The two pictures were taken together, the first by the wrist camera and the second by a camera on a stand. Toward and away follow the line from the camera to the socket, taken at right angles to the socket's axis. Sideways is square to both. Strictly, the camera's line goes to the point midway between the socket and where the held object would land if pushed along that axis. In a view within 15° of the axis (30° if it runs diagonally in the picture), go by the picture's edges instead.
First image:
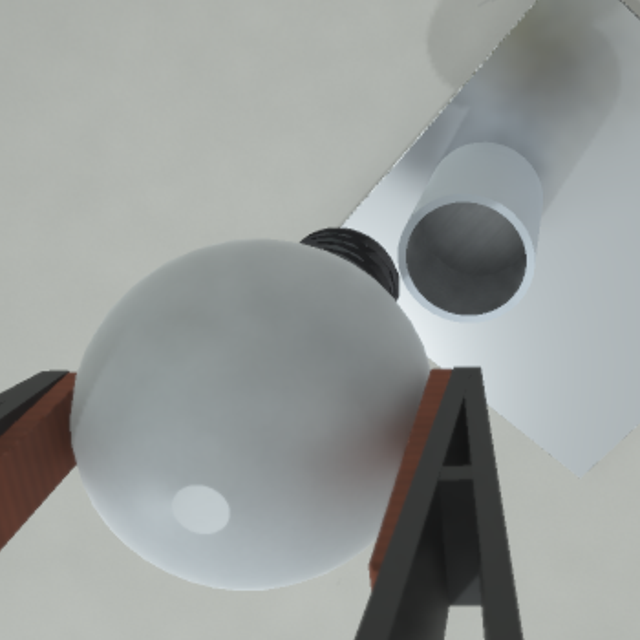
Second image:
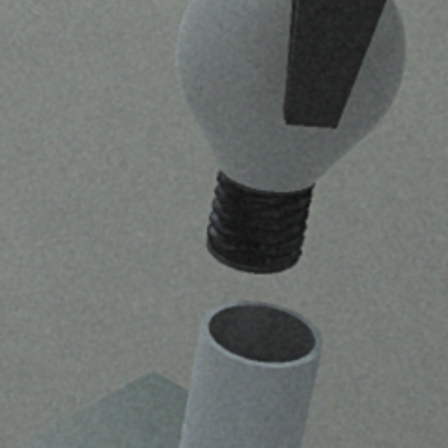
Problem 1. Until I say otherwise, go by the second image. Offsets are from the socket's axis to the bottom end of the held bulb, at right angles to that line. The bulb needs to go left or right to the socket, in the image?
Right
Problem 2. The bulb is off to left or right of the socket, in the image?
Left
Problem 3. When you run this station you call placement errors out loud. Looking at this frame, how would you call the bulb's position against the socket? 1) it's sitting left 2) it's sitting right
1
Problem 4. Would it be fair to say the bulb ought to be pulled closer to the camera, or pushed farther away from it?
pulled
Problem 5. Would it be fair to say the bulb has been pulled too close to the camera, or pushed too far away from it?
pushed
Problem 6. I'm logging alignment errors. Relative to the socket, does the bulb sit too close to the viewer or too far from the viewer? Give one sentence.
It sits too far from the viewer.
